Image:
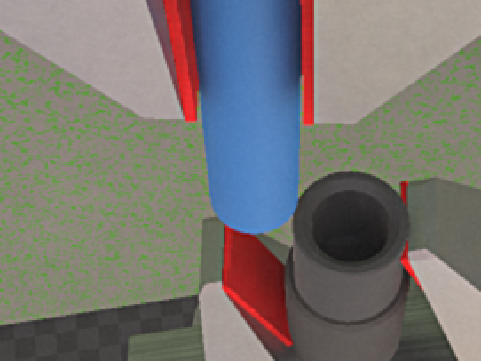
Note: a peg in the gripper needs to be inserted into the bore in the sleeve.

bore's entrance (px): [351, 222]
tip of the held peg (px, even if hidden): [254, 198]
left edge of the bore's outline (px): [310, 222]
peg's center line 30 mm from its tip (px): [248, 52]
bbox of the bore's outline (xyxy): [311, 186, 391, 258]
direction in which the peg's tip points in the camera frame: [-0.08, 0.36, 0.93]
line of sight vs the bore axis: 27.7°
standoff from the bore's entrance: 17.7 mm
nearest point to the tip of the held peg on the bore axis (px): [355, 160]
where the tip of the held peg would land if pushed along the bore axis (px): [259, 256]
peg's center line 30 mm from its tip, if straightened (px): [241, 63]
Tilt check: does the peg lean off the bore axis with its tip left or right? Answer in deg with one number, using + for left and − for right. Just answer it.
1.4
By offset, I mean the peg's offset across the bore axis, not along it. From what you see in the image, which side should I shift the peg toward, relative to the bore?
The right
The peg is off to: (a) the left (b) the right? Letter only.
a
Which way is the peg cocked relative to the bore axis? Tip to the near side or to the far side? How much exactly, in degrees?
near side, 2.7°
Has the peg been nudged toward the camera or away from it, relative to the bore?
Toward it
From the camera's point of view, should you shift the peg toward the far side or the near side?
The far side
